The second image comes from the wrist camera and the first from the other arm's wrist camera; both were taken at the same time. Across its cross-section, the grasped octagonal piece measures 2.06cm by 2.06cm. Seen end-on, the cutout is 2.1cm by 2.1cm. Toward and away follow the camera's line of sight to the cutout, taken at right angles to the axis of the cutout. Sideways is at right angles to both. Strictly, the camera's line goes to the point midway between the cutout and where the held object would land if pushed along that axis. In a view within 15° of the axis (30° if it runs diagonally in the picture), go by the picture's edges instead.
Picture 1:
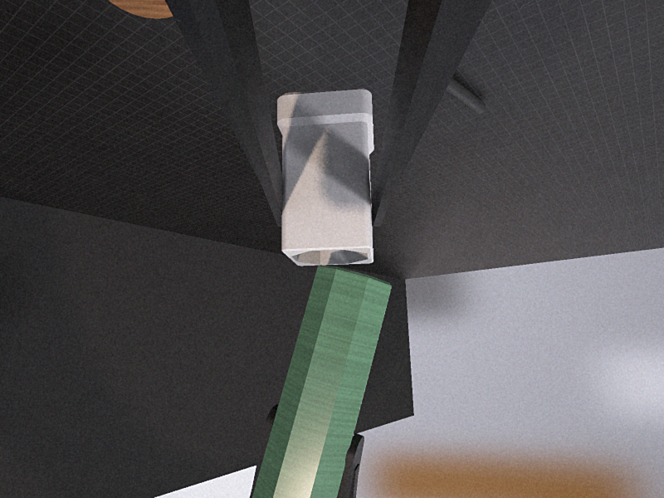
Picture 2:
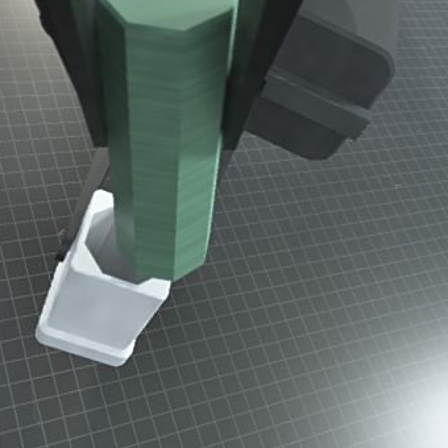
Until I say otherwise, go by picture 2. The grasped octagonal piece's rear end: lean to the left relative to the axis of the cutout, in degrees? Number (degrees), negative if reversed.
16
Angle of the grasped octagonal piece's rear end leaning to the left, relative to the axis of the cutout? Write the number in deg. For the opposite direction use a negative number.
16
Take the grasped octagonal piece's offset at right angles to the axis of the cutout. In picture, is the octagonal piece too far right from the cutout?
Yes
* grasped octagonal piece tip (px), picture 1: (355, 275)
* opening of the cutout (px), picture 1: (330, 257)
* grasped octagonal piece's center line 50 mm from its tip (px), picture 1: (306, 457)
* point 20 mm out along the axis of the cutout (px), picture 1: (331, 329)
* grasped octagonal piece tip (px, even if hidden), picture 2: (163, 241)
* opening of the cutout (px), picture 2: (130, 242)
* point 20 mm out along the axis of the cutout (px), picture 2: (154, 199)
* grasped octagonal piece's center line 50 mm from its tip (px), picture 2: (166, 98)
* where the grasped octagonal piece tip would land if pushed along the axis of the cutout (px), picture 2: (157, 252)
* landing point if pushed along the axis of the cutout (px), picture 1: (355, 256)
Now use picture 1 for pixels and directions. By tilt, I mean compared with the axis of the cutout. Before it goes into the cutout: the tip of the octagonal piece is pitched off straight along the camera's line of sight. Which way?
Toward the lens
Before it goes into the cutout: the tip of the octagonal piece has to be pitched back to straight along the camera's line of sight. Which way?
Away from the lens
